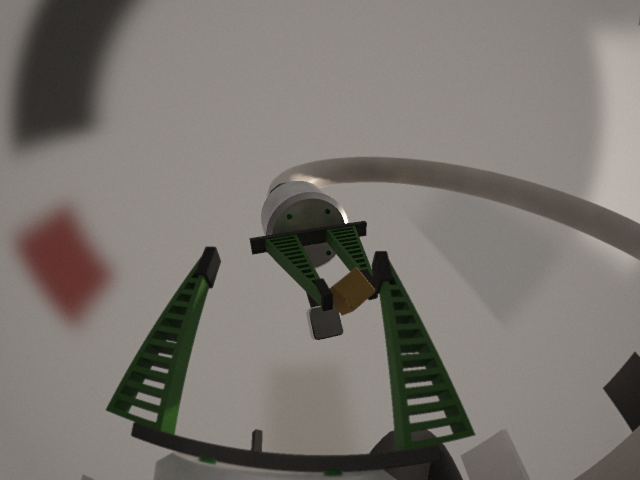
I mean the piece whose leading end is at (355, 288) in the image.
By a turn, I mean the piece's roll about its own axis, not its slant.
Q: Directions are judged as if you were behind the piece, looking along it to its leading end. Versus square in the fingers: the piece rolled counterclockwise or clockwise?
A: Clockwise
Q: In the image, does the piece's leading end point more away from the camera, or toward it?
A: Toward
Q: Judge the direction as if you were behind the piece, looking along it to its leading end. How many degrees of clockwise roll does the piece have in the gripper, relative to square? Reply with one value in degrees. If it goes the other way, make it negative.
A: 25
